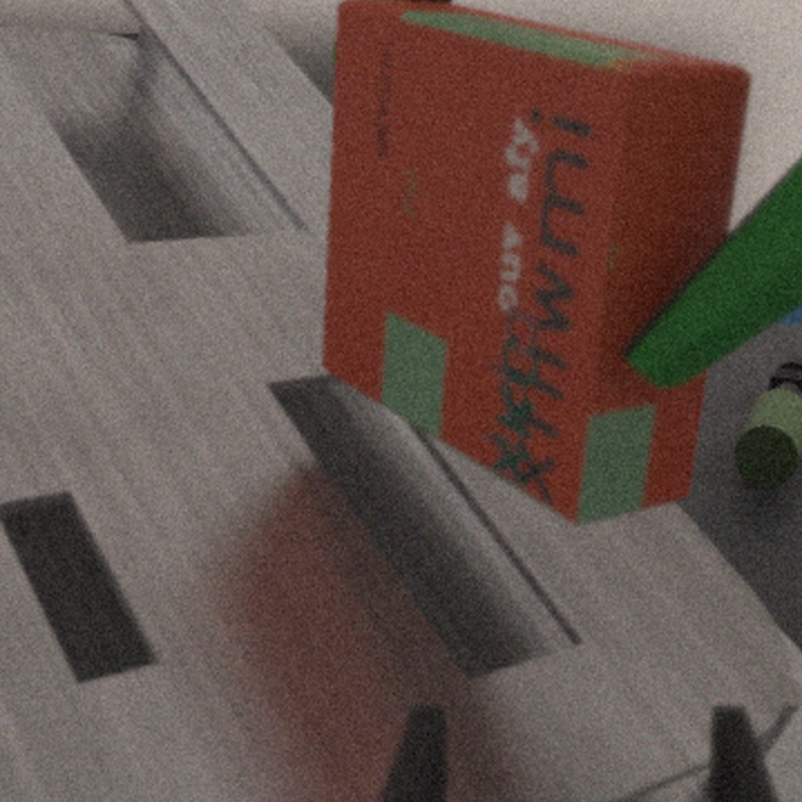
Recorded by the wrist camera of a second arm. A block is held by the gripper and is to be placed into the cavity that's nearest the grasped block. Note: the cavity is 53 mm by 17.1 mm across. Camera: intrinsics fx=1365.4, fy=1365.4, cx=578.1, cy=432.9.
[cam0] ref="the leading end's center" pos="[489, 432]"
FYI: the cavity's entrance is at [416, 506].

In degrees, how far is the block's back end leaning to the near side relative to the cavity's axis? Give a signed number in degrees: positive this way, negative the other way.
-15
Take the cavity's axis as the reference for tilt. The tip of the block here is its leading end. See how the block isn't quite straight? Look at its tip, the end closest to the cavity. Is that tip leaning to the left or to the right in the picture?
Right
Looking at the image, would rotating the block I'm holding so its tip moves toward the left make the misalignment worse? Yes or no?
No
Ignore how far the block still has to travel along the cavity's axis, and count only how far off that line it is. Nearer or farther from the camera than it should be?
nearer
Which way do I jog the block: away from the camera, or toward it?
away
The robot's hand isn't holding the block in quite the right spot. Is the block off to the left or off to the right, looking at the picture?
It's off to the right.
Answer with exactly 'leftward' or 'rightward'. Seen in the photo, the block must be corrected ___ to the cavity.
leftward
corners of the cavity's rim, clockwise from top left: [265, 383], [376, 367], [584, 643], [467, 680]
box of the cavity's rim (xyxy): [265, 367, 584, 680]
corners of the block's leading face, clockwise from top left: [331, 374], [423, 361], [676, 501], [576, 526]
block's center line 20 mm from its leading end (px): [504, 268]
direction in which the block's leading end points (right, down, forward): [-0.11, 0.93, 0.36]
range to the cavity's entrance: 17.4 cm
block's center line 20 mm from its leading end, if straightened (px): [541, 297]
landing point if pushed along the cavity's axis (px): [451, 531]
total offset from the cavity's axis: 5.7 mm
